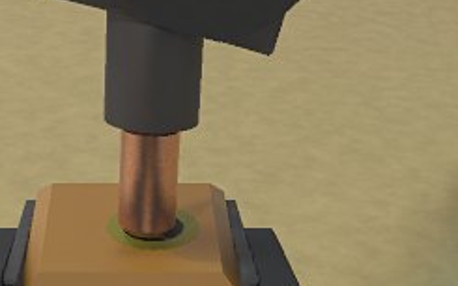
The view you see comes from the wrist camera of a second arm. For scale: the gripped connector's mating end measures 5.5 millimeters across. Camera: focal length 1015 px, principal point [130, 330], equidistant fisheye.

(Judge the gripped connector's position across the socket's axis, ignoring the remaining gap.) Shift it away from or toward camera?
Away
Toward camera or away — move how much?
2 mm away from the camera.
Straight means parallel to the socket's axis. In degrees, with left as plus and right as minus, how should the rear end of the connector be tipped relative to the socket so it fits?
+2°
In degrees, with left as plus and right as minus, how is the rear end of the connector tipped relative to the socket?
-2°
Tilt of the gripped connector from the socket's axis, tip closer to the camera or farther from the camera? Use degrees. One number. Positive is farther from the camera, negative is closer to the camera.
-7
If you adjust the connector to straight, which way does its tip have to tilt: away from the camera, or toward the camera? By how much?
Away from the camera, 7 degrees
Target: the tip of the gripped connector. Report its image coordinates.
[146, 230]
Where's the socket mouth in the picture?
[153, 226]
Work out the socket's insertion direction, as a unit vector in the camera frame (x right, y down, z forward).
[0.00, 0.82, 0.57]
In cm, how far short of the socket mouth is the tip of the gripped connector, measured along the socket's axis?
0.1 cm
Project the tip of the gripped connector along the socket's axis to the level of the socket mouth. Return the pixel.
[146, 234]
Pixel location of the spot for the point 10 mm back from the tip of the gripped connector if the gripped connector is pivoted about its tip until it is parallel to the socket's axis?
[147, 134]
